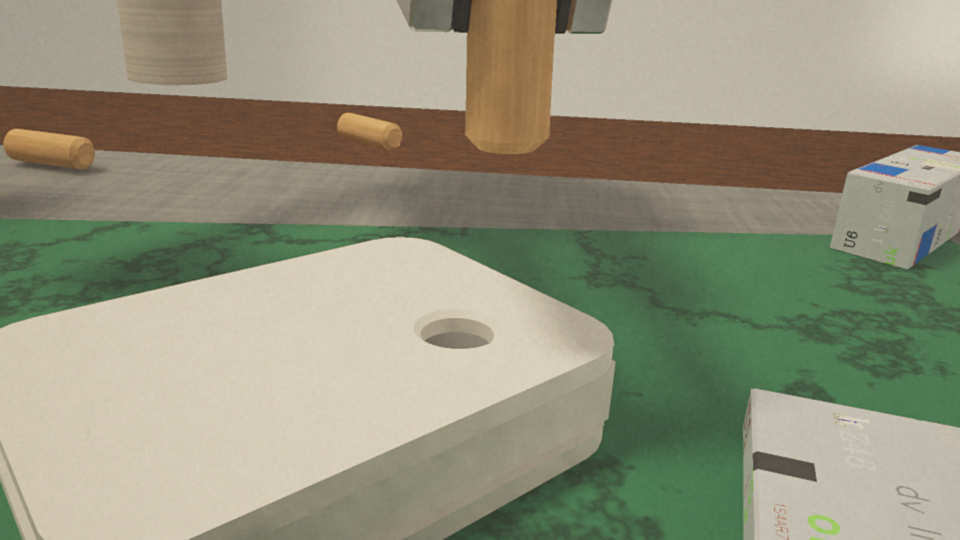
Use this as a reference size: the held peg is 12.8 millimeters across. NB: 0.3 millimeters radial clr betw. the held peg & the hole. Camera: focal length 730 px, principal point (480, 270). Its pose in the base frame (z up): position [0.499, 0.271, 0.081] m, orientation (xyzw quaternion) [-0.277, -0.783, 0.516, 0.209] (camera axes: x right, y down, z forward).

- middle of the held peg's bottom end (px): (506, 148)
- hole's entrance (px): (457, 327)
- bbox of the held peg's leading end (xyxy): [478, 143, 535, 153]
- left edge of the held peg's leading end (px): (478, 147)
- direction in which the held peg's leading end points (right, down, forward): [-0.02, 0.94, 0.35]

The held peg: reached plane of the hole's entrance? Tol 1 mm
no
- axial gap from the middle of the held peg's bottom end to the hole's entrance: 34.7 mm
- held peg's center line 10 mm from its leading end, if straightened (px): (510, 81)
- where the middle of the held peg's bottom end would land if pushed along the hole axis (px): (495, 348)

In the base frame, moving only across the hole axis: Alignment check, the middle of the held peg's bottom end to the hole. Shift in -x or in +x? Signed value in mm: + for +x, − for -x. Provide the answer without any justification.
0.5

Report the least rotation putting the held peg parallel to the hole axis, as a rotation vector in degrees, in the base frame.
[-2, 1, 0]

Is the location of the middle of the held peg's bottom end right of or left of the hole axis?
right

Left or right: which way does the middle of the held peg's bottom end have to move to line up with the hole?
left

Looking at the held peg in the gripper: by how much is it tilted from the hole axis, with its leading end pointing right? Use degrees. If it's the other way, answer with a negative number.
1

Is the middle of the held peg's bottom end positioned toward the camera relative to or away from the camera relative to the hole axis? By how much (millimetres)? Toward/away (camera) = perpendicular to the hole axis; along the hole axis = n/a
6.9 mm toward

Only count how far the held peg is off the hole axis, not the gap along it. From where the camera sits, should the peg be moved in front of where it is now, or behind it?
behind

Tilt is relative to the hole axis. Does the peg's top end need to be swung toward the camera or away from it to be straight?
The top end needs to be swung toward the camera.

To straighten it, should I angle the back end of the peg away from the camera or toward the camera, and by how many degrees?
Toward the camera, 2 degrees

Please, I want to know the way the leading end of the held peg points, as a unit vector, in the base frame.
[0.01, 0.04, -1.00]

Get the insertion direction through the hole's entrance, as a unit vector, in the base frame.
[0.00, 0.00, -1.00]
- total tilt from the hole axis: 2°
